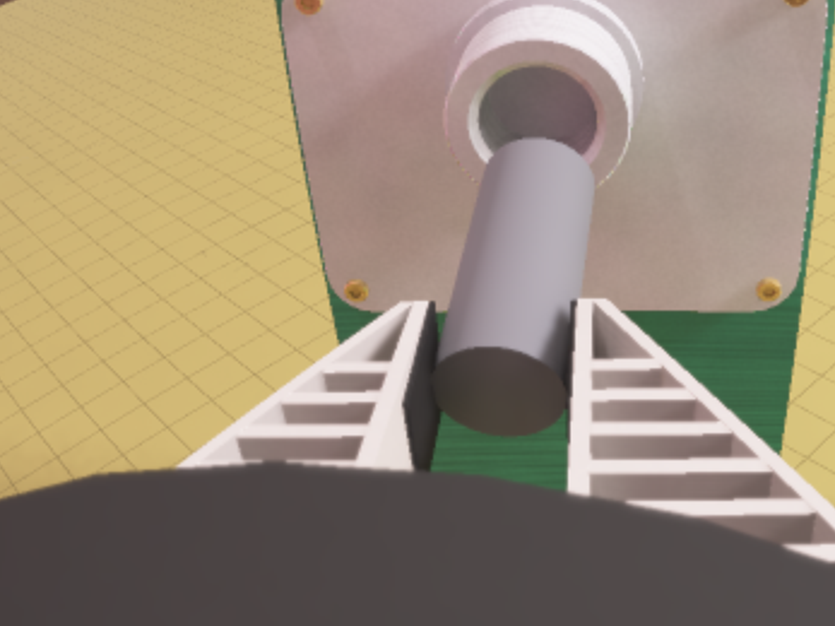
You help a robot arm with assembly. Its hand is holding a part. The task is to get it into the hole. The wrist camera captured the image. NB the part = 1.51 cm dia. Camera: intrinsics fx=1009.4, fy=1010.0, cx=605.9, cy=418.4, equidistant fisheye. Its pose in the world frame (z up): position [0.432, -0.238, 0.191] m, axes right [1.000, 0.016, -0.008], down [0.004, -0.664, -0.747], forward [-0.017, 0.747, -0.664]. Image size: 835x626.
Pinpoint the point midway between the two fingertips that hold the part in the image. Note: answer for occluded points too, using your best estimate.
x=506, y=347
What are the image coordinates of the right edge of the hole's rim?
x=596, y=134
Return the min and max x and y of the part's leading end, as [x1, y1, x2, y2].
[483, 138, 594, 226]
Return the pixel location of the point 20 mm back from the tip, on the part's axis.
x=518, y=285
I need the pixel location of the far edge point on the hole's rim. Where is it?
x=528, y=176
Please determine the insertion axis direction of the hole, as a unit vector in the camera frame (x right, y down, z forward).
[0.02, -0.66, 0.75]
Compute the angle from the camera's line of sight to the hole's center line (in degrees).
25
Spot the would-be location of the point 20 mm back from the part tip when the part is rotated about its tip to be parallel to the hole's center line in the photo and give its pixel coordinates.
x=526, y=263
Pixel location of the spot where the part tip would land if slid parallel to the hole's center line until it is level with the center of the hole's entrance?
x=547, y=130
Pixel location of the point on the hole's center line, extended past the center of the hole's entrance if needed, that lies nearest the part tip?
x=527, y=177
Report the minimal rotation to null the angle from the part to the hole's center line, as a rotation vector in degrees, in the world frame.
[-9, 0, 3]
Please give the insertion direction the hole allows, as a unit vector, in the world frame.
[0.00, 1.00, 0.00]
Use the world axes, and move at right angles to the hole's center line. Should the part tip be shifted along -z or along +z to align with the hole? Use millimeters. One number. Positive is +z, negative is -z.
0.9
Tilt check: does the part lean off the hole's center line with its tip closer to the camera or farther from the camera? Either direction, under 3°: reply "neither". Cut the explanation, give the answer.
Closer
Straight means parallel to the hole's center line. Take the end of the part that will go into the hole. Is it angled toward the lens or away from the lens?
Toward the lens
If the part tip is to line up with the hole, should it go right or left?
Left
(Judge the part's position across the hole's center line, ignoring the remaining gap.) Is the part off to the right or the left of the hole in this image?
The right
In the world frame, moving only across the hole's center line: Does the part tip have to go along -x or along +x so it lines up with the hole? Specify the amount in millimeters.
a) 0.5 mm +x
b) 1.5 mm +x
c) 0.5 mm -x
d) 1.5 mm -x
d
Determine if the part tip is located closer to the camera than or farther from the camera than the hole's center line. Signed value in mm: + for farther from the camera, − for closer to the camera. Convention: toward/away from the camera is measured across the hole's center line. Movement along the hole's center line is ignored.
0.6
